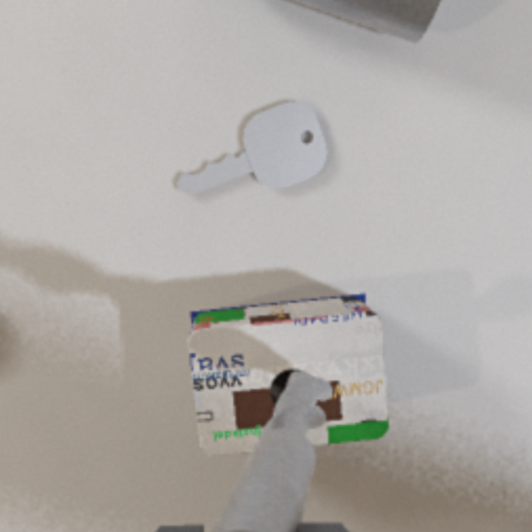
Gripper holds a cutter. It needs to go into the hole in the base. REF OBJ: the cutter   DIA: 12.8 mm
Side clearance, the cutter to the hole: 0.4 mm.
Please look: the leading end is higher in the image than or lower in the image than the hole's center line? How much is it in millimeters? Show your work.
Leading end at [310, 385], hole at [292, 391]
Gap along the axis ≈ 13.0 mm
Pushed straight in, it lands at [306, 375]
Its miss has a component of 15.2 px up in the image
Scale that way ≈ 3.28 px/mm
Offset = 15.2 / 3.28 = 4.6 mm
Final answer: higher, 4.6 mm
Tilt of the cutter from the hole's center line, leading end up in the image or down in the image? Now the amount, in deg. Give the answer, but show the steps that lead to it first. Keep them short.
Leading end at [310, 385]
50 mm back along its center line: [294, 428]
If it were straight, that would be at [329, 433]
The difference has a component of 4.8 px up in the image
At about 4.21 px/mm, that's 4.8 / 4.21 = 1.1 mm
Its tail end leans asin(1.1 / 50) = 1° that way, so its leading end points down in the image
Final answer: down, 1°
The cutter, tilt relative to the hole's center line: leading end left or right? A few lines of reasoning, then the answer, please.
Leading end at [310, 385]
50 mm back along its center line: [294, 428]
If it were straight, that would be at [329, 433]
The difference has a component of 33.9 px left
At about 4.37 px/mm, that's 33.9 / 4.37 = 7.8 mm
Its tail end leans asin(7.8 / 50) = 9° that way, so its leading end points right
Final answer: right
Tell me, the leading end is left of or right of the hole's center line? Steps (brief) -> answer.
Leading end at [310, 385], hole at [292, 391]
Gap along the axis ≈ 13.0 mm
Pushed straight in, it lands at [306, 375]
Its miss has a component of 14.5 px right
Scale that way ≈ 3.35 px/mm
Offset = 14.5 / 3.35 = 4.3 mm
Final answer: right
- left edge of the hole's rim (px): [269, 391]
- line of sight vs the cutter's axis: 12°
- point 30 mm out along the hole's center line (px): [299, 416]
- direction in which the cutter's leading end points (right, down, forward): [0.15, -0.20, 0.97]
